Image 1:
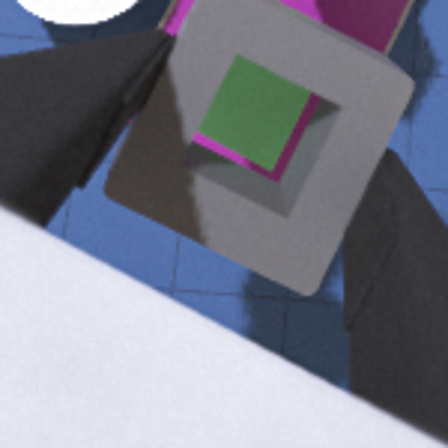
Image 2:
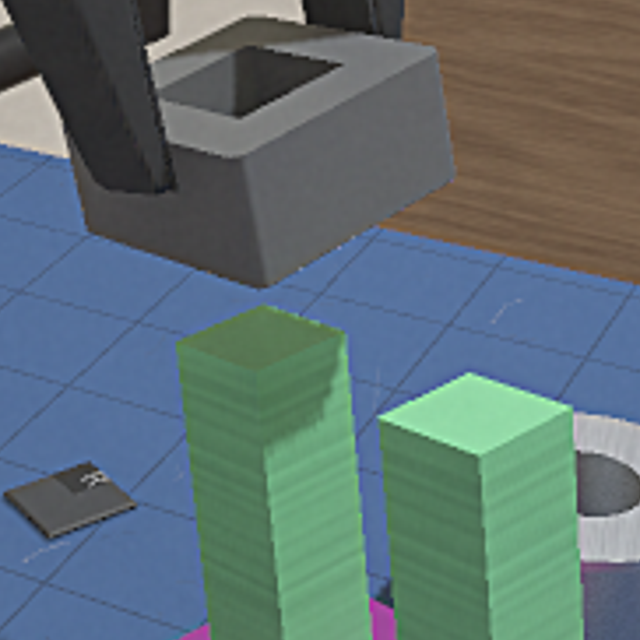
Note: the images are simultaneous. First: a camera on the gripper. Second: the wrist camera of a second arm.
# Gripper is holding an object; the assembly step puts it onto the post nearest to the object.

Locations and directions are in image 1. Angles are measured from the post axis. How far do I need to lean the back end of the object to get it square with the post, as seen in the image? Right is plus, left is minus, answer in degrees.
-6°

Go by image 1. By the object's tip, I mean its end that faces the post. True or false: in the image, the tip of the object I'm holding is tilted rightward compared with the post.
False

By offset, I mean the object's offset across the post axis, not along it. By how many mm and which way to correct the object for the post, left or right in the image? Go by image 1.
1.7 mm left

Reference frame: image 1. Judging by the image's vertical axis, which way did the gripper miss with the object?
Up

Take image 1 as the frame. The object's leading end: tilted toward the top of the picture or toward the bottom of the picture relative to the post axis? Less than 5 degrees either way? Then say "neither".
neither

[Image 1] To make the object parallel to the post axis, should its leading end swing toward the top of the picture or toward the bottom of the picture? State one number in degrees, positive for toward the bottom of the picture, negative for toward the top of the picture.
+3

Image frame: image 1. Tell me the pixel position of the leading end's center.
[256, 109]

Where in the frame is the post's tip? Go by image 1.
[253, 111]

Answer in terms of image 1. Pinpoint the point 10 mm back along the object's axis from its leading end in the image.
[259, 122]

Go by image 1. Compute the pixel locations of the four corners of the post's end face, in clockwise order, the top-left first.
[235, 51], [311, 92], [271, 171], [194, 130]

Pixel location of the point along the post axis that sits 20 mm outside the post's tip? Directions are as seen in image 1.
[246, 130]

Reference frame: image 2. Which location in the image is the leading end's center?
[268, 204]

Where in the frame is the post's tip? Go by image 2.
[259, 336]

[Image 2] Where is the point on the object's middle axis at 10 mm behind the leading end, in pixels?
[255, 140]

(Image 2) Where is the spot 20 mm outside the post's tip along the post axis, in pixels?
[246, 209]

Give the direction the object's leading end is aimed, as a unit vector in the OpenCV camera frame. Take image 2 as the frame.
[0.22, 0.89, 0.39]

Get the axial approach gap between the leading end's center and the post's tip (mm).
21.5

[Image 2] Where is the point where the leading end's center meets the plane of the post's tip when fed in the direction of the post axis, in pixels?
[281, 343]

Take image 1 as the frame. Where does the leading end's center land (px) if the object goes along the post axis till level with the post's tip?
[262, 90]

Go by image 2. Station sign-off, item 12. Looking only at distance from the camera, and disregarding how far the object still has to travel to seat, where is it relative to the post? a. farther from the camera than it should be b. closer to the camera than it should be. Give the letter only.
b
